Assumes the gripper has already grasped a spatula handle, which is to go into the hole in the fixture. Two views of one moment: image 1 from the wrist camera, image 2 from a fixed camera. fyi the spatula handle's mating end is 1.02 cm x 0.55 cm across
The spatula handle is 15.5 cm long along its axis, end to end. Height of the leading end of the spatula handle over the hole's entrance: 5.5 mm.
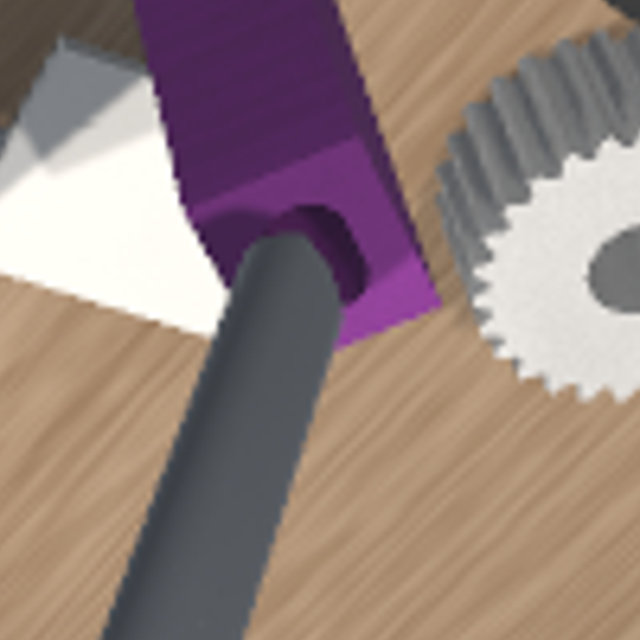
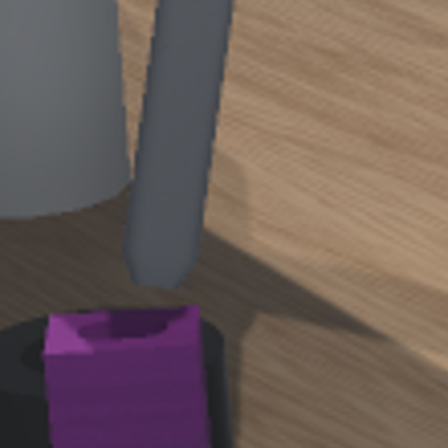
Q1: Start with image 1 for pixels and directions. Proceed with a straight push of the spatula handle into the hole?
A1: No. Tilt the spatula handle's tail end 19° right and 10° to the far side, pivoting on its leading end. Roll it 11° clockwise, as seen from its tail end. Move the spatula handle 0.0010 m right and 0.0047 m to the far side. Then slide it straight in.
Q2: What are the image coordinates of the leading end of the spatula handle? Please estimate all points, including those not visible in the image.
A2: [302, 262]
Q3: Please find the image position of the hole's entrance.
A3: [315, 260]
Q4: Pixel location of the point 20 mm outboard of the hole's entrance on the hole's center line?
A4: [362, 420]
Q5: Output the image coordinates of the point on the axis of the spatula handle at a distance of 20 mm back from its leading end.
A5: [251, 410]
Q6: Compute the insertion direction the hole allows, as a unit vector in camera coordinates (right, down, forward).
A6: [-0.09, -0.61, 0.79]
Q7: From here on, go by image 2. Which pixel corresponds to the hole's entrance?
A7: [122, 329]
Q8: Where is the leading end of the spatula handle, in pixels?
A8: [155, 286]
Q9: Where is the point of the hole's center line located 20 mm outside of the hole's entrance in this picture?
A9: [109, 184]
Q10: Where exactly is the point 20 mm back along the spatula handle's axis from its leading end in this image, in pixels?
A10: [176, 135]
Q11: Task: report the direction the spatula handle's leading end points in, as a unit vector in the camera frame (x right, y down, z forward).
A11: [-0.14, 0.99, 0.06]
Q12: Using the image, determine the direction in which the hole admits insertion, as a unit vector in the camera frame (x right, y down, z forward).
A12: [0.11, 0.94, 0.33]
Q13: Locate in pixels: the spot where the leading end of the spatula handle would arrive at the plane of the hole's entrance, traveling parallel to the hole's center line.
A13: [158, 326]
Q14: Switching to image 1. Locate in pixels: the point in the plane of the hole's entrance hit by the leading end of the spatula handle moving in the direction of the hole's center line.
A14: [290, 221]
